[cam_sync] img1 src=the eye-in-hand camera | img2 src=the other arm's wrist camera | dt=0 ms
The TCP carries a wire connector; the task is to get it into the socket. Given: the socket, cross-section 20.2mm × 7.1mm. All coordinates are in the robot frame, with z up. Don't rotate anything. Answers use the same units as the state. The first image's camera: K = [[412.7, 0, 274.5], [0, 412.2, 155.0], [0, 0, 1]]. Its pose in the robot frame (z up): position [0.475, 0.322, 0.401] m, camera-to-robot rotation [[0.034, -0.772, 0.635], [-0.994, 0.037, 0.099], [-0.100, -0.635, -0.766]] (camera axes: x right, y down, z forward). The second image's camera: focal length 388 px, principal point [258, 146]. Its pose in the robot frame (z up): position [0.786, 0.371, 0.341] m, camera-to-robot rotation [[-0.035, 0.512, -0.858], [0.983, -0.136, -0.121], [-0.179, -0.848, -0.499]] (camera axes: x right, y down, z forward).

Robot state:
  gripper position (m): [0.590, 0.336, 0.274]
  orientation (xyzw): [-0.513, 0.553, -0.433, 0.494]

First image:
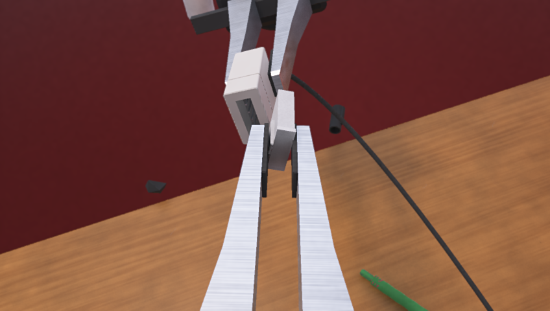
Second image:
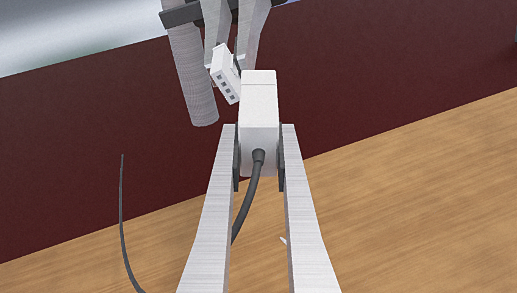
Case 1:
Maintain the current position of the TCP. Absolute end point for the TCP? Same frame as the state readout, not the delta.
[0.590, 0.336, 0.274]
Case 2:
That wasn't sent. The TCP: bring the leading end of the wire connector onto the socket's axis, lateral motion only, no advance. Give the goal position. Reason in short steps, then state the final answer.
Now at [0.590, 0.336, 0.274]
Move by [-0.001, 0.015, -0.006]
x: 0.590 - 0.001 = 0.589
y: 0.336 + 0.015 = 0.351
z: 0.274 - 0.006 = 0.268
=> [0.589, 0.351, 0.268]
